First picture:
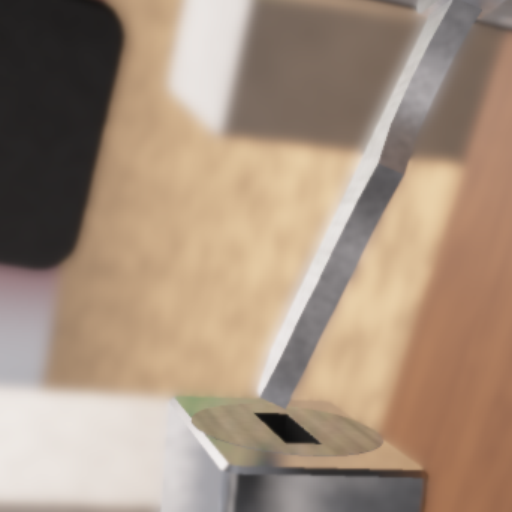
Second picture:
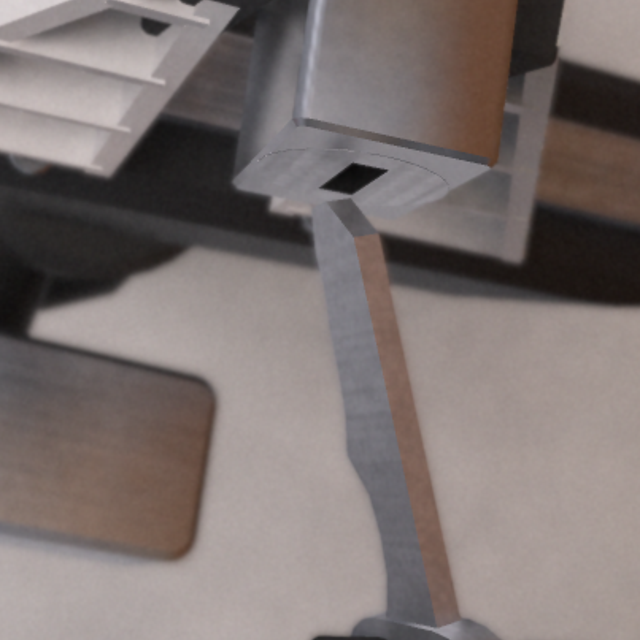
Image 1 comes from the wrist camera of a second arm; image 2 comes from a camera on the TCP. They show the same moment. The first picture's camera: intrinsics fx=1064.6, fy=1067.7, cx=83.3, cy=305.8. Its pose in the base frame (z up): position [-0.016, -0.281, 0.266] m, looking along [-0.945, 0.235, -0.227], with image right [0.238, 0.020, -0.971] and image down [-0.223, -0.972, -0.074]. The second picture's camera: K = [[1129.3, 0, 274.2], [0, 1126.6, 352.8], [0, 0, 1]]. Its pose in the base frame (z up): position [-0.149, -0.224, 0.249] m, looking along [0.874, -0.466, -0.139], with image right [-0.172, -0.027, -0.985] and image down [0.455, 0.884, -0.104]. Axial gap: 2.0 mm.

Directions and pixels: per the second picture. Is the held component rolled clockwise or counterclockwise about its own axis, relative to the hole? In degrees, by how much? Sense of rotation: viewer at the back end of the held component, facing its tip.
clockwise, 11°
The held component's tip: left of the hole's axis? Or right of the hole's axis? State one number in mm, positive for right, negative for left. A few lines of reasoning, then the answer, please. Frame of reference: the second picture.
Tip at (330, 203), hole at (352, 179)
Gap along the axis ≈ 2.0 mm
Pushed straight in, it lands at (334, 175)
Its miss has a component of 18.1 px left
Scale that way ≈ 14.37 px/mm
Offset = 18.1 / 14.37 = 1.3 mm
So: -1.3
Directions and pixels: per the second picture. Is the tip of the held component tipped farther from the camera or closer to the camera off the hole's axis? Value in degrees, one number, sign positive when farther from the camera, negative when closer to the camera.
-6
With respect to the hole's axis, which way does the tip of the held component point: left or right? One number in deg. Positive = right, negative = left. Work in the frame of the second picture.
-20
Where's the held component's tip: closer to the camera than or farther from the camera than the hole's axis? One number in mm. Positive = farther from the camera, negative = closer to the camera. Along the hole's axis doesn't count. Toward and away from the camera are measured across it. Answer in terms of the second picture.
-0.3
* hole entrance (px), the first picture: (285, 428)
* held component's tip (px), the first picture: (270, 400)
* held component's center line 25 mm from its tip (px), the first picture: (427, 71)
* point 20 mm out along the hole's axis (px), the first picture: (311, 144)
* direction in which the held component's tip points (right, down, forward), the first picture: [-0.41, 0.91, 0.11]
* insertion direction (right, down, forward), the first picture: [-0.06, 0.99, 0.15]
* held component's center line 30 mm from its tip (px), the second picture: (421, 626)
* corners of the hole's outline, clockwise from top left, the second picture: (318, 187), (352, 161), (389, 169), (351, 194)
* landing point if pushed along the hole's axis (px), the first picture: (268, 427)
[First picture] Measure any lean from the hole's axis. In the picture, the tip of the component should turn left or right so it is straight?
right
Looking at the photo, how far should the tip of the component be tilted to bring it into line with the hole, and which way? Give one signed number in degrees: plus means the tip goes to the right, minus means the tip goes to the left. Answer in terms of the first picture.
20°
